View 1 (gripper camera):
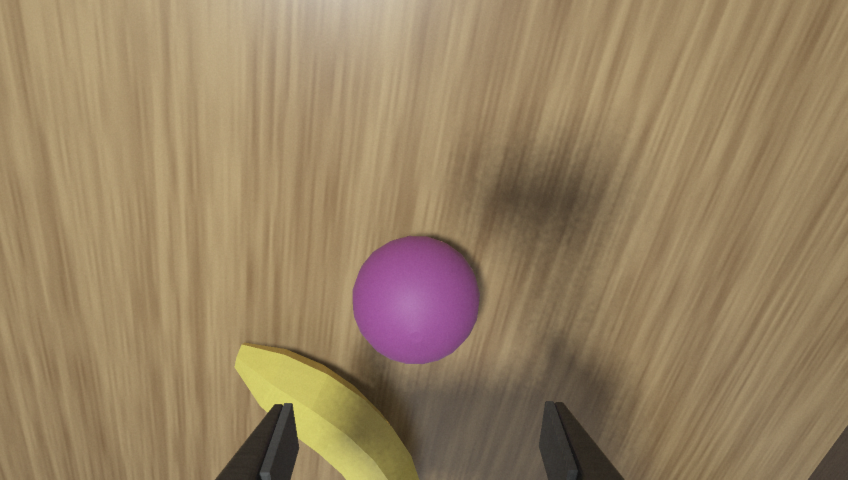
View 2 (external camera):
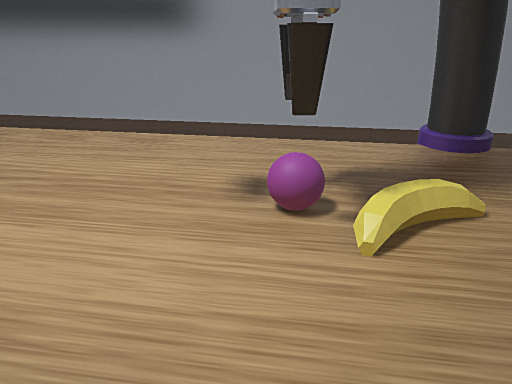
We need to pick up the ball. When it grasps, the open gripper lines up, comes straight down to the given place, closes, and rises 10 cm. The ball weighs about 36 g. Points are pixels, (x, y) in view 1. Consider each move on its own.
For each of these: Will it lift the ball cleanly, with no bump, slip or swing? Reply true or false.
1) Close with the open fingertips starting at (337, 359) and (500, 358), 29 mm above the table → false
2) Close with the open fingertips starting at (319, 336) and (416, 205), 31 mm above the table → false
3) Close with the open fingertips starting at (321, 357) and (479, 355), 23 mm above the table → false
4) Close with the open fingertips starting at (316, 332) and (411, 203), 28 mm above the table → false
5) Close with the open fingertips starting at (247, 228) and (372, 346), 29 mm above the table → false
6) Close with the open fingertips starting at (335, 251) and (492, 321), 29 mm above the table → true
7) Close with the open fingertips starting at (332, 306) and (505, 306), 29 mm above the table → true
